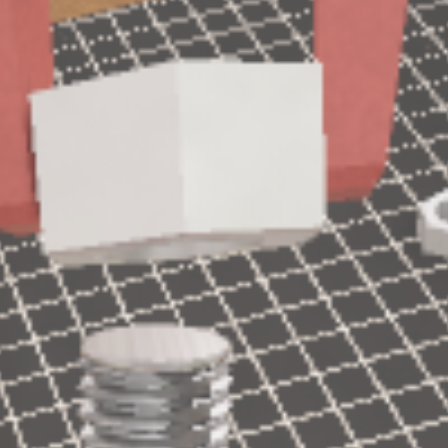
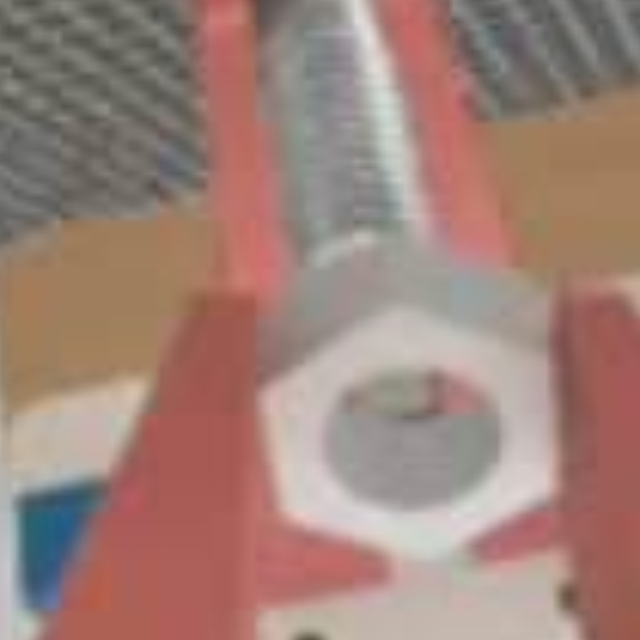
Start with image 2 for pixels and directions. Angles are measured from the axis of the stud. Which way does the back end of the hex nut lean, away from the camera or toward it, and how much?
Toward the camera, 14 degrees.

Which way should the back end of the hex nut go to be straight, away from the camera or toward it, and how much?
Away from the camera, 14 degrees.

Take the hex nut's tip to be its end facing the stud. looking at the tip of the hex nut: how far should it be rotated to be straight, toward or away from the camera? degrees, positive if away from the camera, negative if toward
-14°

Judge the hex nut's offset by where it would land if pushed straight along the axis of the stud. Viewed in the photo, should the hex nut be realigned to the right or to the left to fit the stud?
Left

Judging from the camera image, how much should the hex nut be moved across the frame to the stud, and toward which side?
2 mm toward the left

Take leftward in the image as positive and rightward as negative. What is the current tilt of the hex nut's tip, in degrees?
-4°

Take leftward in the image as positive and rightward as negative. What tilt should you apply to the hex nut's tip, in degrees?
4°
